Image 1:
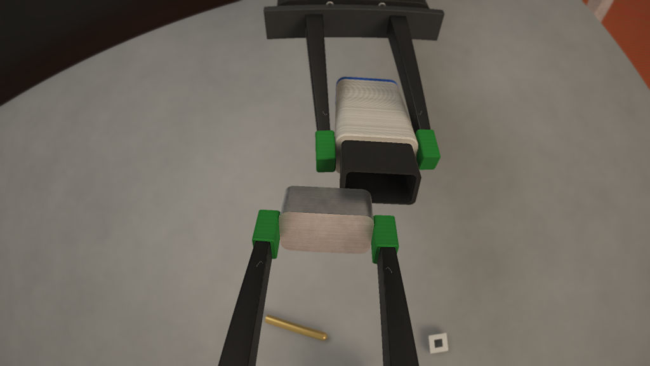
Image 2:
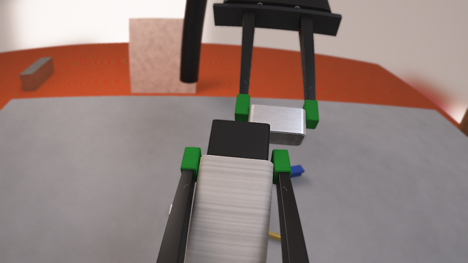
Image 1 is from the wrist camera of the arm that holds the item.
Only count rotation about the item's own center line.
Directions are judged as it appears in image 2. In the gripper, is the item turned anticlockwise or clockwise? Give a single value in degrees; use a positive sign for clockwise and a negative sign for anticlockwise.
0.0
